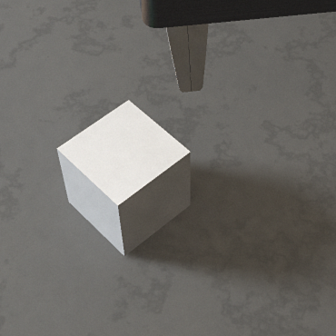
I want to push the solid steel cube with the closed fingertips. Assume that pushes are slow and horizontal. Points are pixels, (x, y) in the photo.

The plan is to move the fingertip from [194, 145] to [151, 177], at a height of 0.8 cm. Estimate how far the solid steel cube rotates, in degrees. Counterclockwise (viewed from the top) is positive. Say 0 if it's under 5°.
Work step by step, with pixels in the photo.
In the photo, it goes mostly left.
The center of mass is at [126, 178]. Projected to the push's height, it's at [128, 195].
The push's line passes through the center of mass.
Pushing left, through the center of mass, slides it with almost no turn.
Answer: 0
